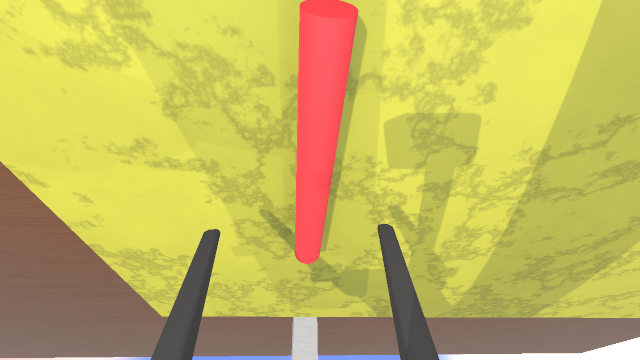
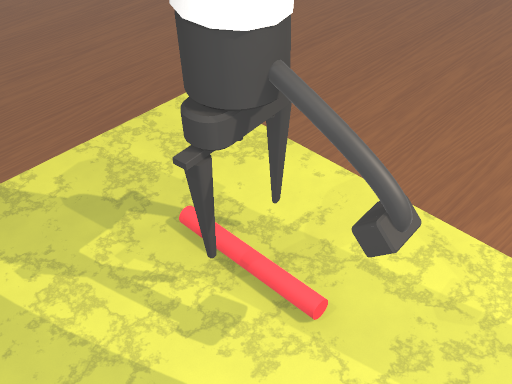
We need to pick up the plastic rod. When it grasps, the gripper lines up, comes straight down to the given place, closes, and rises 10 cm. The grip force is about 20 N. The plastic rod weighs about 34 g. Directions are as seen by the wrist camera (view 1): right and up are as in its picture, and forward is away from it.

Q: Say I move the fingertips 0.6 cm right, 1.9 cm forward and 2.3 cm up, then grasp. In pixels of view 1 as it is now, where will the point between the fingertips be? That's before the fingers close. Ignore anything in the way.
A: (313, 178)

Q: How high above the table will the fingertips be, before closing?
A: 0.4 cm

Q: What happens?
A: It's held firmly, and lifts cleanly.

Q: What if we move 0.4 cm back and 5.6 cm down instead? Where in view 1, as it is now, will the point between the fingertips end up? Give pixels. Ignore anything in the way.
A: (298, 355)

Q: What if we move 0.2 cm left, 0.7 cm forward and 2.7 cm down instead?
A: (295, 282)

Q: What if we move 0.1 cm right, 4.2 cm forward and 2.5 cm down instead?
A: (304, 258)

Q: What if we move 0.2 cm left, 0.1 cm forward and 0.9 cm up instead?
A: (295, 209)
